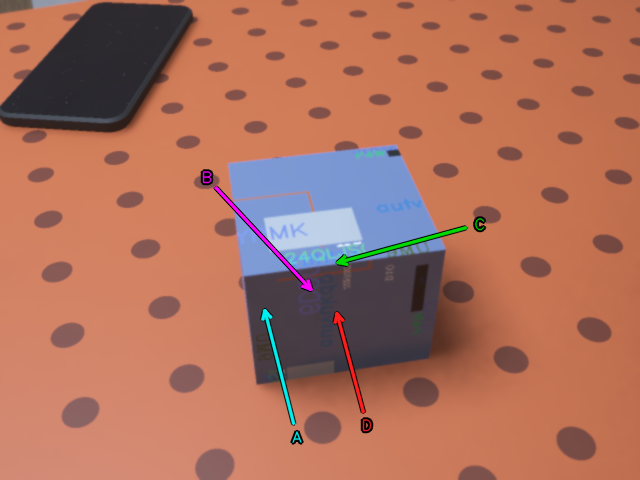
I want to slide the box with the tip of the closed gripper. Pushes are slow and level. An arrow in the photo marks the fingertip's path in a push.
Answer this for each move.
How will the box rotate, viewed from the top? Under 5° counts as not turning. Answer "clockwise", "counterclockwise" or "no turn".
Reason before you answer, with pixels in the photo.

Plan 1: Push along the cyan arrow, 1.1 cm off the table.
Center of mass: (328, 260)
Path: (293, 423) to (264, 310)
Looking along the push, its line passes 2.4 cm left of the center of mass.
Pushing on the left turns it clockwise.
Answer: clockwise
